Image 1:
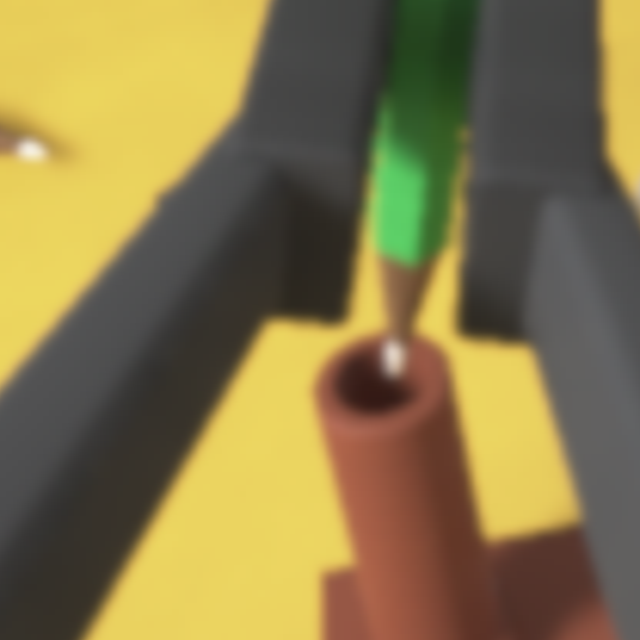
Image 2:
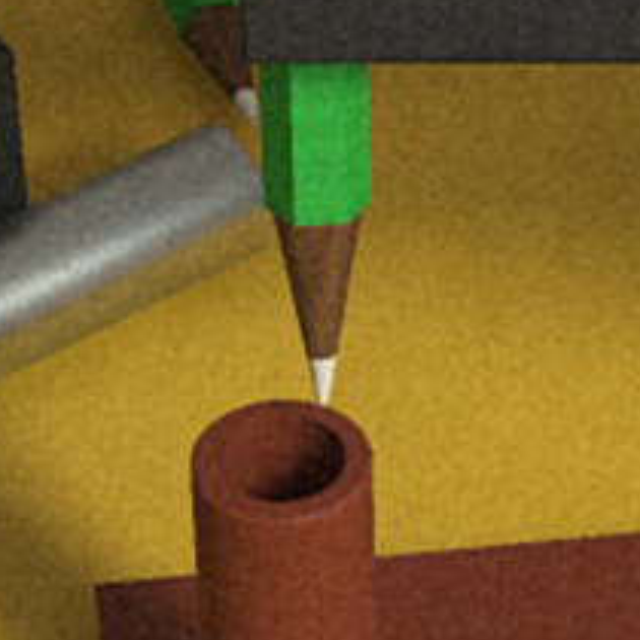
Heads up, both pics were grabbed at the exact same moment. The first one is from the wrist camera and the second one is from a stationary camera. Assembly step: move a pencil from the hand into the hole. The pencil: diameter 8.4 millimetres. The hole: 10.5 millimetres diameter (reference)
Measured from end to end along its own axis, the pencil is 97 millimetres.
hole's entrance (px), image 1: (381,377)
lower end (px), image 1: (395,370)
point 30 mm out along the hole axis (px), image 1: (330,146)
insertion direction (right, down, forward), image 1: [0.12, 0.85, 0.51]
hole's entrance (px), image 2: (281,457)
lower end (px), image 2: (322,401)
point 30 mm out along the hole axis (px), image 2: (270,166)
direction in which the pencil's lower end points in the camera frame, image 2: [0.00, 0.87, 0.49]
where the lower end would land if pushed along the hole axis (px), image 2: (323,438)
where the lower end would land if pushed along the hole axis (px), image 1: (401,400)

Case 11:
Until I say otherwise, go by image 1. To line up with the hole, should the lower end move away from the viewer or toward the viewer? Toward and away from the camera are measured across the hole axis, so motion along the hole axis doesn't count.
away

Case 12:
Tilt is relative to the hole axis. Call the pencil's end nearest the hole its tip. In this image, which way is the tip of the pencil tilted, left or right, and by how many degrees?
Left, 14 degrees

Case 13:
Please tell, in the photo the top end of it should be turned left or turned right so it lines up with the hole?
left

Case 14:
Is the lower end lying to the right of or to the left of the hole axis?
right
